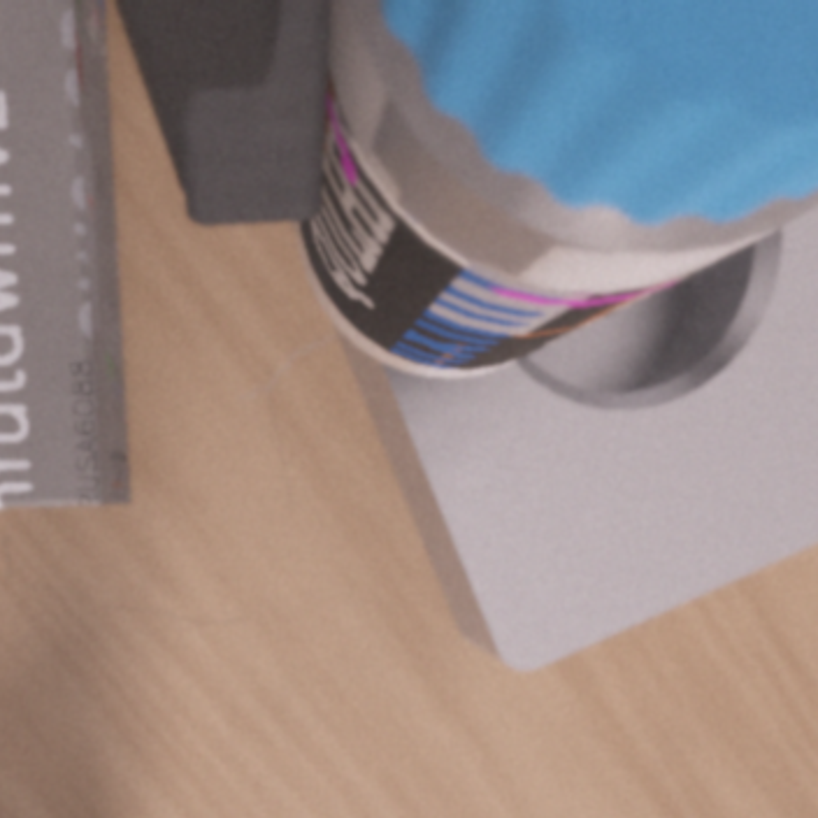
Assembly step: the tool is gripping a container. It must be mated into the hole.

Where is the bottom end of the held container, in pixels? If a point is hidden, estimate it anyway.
(447, 220)

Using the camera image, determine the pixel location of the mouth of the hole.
(629, 246)

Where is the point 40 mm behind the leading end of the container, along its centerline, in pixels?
(576, 31)

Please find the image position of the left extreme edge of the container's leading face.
(316, 218)

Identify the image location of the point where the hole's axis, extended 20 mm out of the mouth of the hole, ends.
(715, 192)

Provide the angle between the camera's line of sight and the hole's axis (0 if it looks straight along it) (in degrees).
24°

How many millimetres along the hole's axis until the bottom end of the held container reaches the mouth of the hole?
14.2 mm

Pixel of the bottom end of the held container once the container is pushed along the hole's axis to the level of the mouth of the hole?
(419, 255)

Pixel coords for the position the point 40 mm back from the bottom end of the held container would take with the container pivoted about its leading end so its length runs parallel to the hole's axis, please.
(601, 23)

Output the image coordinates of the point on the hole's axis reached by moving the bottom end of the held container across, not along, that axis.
(687, 210)

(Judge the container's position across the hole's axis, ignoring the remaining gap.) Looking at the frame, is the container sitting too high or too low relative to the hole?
Too low

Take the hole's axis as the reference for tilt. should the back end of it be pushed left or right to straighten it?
right

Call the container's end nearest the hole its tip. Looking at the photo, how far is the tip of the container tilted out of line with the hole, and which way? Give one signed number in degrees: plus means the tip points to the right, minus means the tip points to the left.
2°

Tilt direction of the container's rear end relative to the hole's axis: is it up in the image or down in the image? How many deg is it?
Down, 1°
